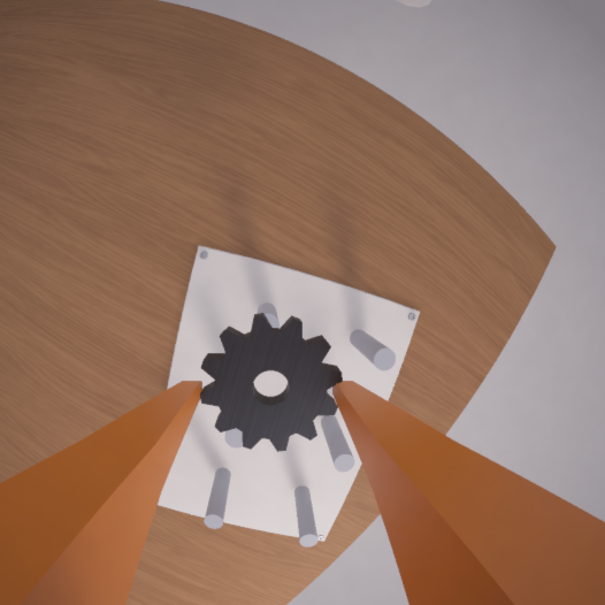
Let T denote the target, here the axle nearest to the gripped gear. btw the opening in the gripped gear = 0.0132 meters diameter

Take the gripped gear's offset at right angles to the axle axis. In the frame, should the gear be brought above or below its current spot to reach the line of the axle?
Above

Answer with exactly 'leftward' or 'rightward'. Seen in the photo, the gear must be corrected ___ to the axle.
leftward

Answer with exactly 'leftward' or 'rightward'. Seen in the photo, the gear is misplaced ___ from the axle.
rightward
